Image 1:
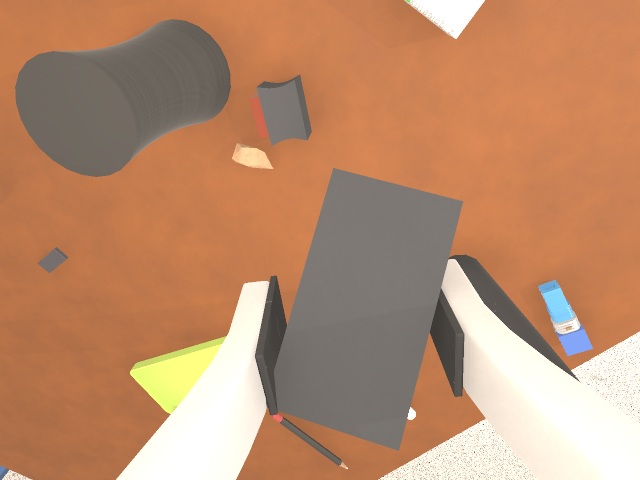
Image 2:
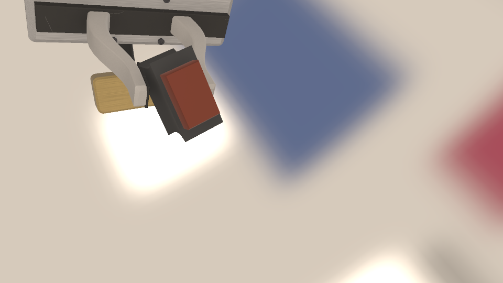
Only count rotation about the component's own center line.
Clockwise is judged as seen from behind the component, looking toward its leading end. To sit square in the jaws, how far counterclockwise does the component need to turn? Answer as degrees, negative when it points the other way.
22.6
